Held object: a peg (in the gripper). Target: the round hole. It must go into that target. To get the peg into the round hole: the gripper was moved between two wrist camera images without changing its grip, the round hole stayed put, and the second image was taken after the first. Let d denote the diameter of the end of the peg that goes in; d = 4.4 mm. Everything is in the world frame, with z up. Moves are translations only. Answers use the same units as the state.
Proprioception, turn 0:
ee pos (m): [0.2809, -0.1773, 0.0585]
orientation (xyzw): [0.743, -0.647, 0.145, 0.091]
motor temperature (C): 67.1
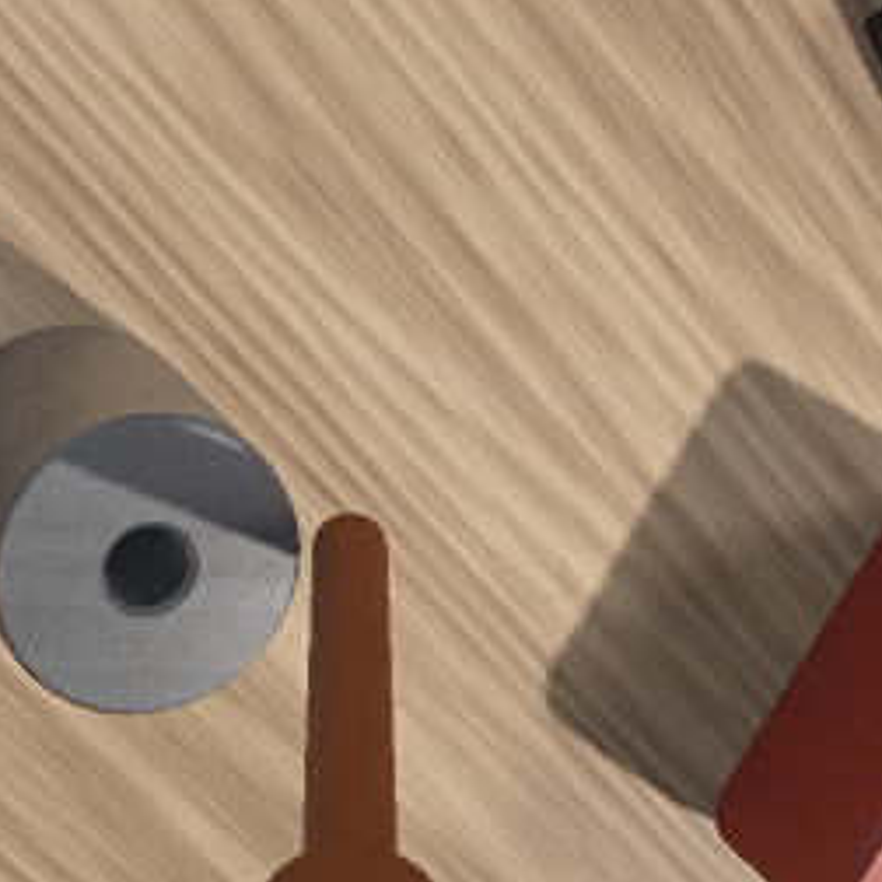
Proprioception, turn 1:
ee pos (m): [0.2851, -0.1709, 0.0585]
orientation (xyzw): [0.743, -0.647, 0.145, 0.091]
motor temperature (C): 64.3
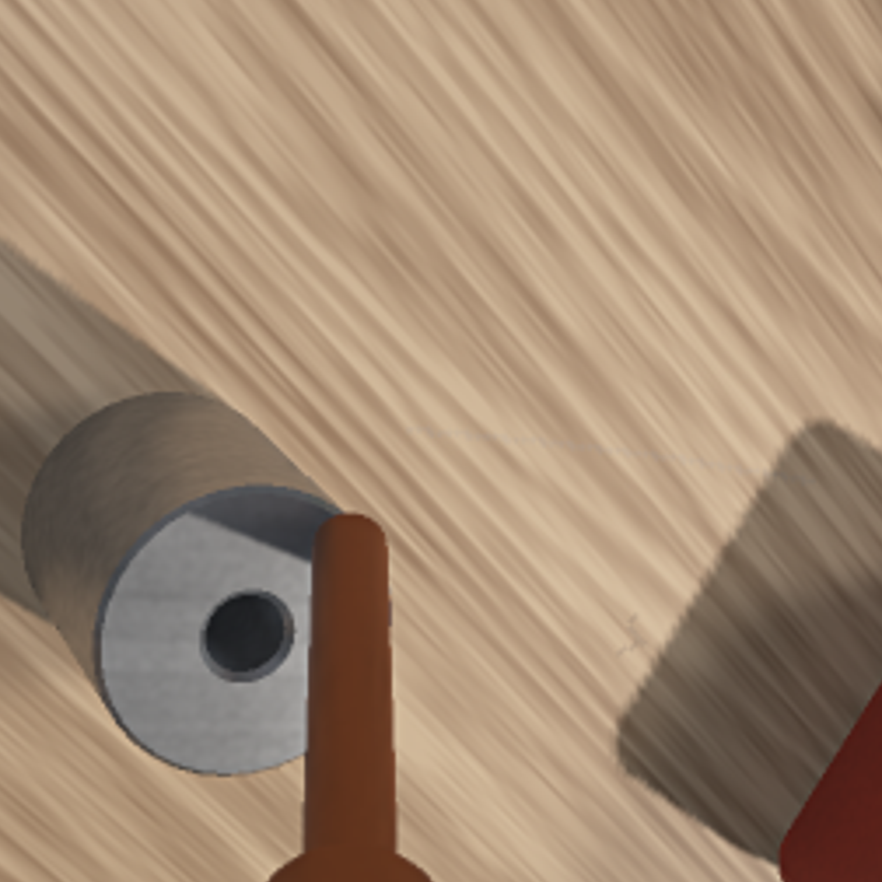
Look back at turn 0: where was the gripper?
[0.2809, -0.1773, 0.0585]
